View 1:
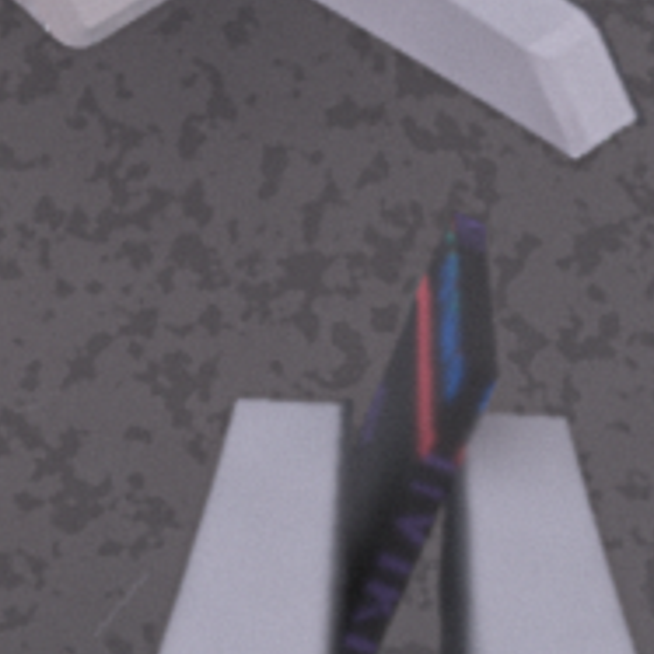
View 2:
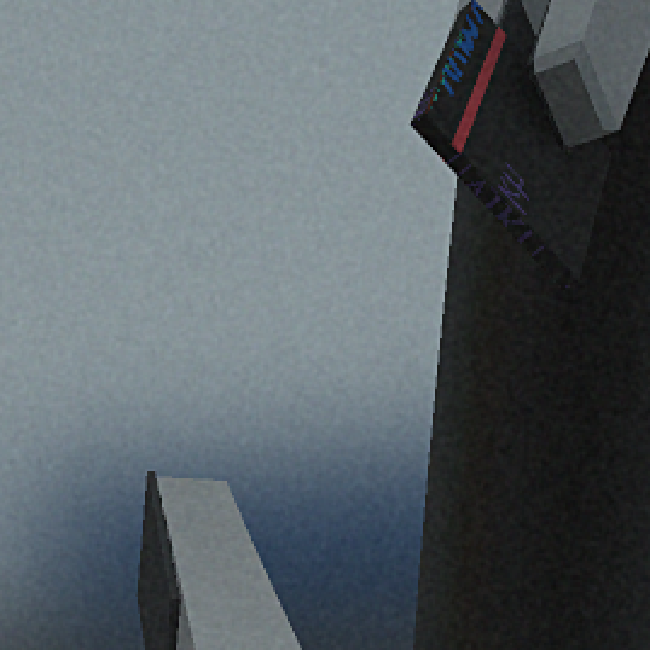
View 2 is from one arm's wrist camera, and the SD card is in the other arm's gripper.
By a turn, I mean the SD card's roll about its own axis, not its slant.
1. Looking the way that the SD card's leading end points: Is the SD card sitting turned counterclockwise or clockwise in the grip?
Clockwise
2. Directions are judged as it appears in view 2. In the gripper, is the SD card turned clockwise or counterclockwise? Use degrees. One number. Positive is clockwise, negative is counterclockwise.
-19
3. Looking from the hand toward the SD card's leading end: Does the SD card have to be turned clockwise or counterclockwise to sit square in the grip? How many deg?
Counterclockwise, 19 degrees
